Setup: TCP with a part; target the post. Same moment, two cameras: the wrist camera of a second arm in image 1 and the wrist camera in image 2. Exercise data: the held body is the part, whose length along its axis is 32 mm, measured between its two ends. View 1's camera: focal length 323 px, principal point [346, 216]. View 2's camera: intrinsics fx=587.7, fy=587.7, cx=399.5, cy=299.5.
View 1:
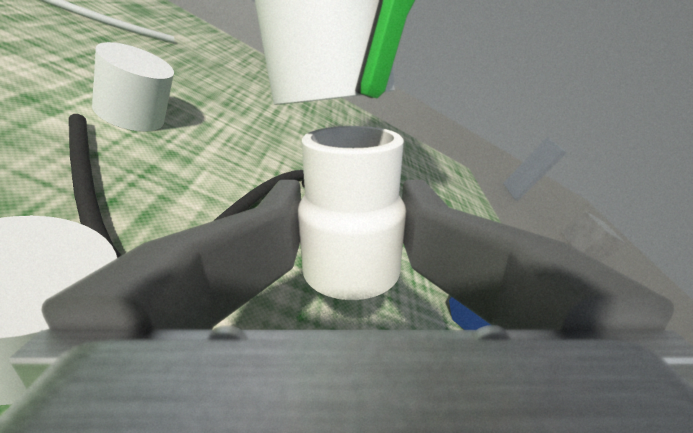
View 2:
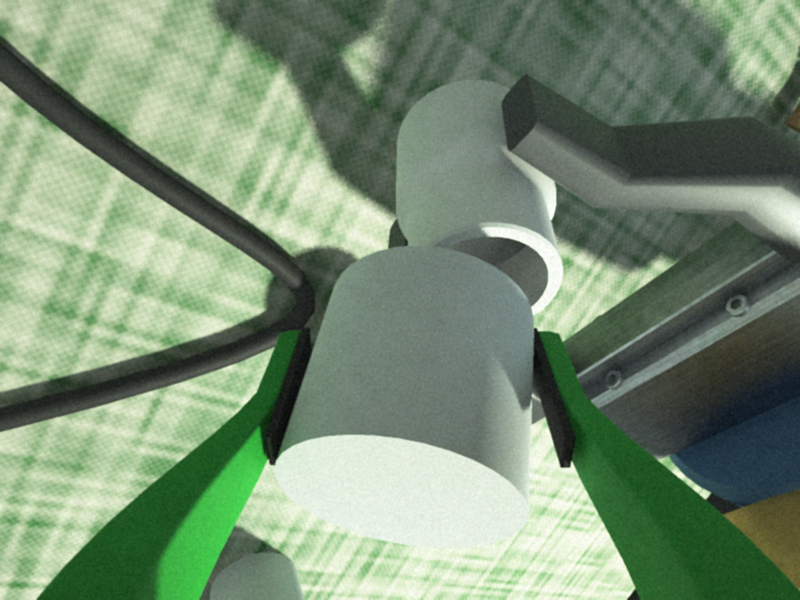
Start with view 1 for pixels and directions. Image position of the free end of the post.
[352, 136]
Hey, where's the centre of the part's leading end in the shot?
[334, 97]
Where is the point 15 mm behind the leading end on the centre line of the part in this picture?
[327, 38]
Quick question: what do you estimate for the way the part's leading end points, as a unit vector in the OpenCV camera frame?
[0.11, 0.93, 0.36]
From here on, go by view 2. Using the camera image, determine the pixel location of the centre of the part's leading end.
[430, 318]
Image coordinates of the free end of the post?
[484, 283]
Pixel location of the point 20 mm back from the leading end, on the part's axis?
[411, 423]
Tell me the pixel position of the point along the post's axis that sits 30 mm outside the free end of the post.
[503, 433]
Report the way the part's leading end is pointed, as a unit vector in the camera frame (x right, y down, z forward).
[0.17, -0.74, 0.65]
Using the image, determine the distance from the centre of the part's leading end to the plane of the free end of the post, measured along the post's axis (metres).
0.0089
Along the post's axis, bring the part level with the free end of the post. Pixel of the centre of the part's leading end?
[429, 280]
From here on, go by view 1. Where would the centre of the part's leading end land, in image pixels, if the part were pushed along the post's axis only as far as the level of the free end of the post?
[334, 129]
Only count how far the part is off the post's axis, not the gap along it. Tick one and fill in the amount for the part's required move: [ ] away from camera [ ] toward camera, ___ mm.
Toward camera, 8.6 mm
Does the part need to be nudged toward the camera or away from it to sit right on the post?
Toward it
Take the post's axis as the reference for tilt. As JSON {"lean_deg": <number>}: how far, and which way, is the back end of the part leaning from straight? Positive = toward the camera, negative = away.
{"lean_deg": -7}
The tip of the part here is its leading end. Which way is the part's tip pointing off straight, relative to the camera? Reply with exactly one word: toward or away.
toward
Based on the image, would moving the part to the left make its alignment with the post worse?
Yes
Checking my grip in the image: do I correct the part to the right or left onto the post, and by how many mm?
Right, 5.0 mm
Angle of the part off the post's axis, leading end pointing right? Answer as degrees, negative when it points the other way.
6
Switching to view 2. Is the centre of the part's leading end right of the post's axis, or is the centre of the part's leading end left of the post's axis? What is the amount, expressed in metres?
0.0098 m left
